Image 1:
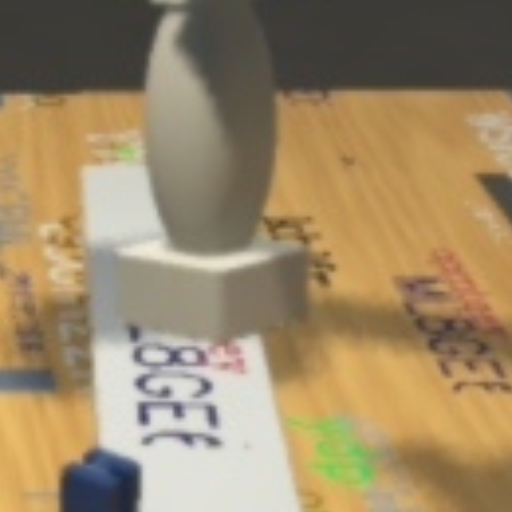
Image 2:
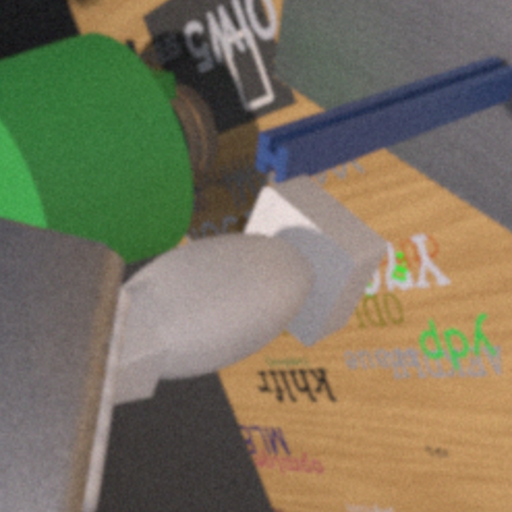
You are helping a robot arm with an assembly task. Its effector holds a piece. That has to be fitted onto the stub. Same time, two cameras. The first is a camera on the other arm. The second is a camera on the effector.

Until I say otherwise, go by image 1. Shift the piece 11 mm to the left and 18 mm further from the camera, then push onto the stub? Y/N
No. That move goes the wrong way. Swing the piece's rear end 4° to the right and 11° nearer to the camera, pivoting on its leading end. Turn it 9° anticlockwise, as seen from its rear end. Shift the piece 11 mm to the left and 18 mm nearer to the camera. Then push it straight on.
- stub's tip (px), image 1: [101, 459]
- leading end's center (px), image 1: [212, 320]
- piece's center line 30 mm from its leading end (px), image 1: [209, 50]
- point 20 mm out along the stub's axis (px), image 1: [109, 286]
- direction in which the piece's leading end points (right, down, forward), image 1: [0.05, 0.98, 0.20]
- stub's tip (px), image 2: [267, 161]
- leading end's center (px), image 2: [324, 252]
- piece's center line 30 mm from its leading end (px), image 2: [165, 324]
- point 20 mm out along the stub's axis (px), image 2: [158, 199]
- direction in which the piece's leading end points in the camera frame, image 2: [0.53, -0.39, 0.76]
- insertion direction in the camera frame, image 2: [0.66, -0.43, 0.62]
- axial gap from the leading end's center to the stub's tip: 9 mm
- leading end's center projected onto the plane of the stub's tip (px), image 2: [367, 232]
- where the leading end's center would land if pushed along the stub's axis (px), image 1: [207, 391]
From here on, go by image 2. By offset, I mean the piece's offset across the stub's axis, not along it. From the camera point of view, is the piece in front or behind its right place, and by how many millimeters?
In front, 15 mm
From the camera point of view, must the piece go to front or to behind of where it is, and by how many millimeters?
To behind, 15 mm
